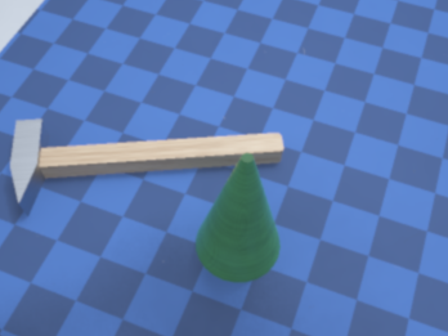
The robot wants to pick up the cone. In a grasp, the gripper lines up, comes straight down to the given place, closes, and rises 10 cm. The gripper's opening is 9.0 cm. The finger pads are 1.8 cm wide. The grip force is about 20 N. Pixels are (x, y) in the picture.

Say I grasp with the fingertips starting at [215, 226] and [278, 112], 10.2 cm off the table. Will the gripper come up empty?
No
